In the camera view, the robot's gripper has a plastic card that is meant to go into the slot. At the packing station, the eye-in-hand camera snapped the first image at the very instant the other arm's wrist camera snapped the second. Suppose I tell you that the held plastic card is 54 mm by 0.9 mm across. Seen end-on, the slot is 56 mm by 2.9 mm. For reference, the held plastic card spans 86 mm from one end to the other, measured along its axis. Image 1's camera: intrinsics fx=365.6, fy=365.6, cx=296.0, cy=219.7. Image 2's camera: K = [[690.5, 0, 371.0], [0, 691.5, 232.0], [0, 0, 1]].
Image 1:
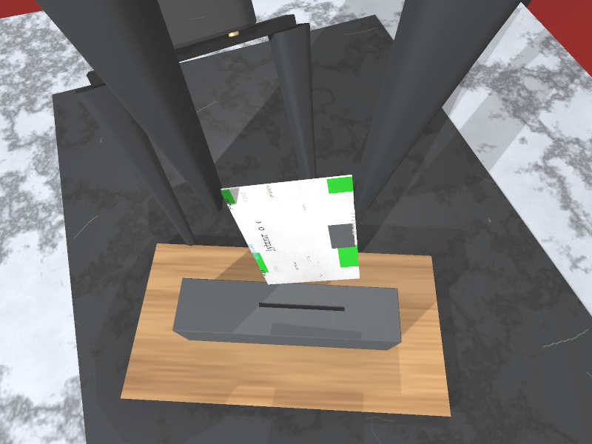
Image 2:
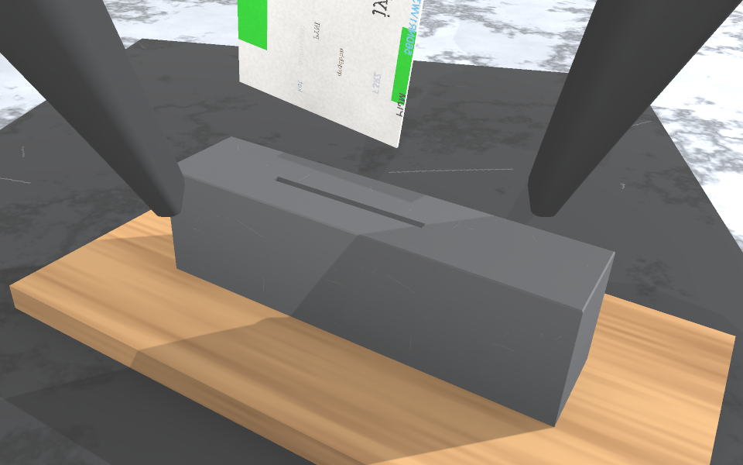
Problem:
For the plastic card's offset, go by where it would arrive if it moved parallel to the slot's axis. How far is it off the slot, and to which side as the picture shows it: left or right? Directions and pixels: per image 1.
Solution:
6.3 mm to the right

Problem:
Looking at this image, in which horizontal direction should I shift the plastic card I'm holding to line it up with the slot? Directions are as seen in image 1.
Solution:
To the left.

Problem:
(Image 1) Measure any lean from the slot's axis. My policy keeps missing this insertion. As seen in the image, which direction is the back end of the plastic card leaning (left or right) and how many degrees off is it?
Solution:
Left, 10 degrees

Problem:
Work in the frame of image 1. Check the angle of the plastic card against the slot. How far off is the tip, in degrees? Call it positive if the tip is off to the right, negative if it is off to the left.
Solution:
+10°

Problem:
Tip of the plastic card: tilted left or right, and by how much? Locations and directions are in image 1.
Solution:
Right by 10°

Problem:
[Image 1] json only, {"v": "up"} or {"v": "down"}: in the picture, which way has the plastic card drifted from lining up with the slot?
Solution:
{"v": "up"}

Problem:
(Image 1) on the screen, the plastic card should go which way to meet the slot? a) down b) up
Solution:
a

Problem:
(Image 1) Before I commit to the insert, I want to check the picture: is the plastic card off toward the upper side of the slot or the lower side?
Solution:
It's off toward the upper side in the picture.

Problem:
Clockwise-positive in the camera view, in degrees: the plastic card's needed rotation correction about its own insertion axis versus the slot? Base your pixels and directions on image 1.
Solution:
3°

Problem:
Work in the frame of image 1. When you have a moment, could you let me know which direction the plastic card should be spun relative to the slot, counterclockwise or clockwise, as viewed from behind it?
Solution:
Clockwise

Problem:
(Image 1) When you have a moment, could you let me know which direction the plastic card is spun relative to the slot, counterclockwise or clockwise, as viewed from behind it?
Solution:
Counterclockwise

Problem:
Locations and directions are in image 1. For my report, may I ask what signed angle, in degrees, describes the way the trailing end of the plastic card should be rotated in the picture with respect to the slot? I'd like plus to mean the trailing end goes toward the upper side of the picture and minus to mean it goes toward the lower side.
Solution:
-10°

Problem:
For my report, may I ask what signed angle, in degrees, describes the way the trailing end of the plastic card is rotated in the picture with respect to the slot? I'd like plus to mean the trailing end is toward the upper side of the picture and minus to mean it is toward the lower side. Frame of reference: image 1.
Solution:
+10°
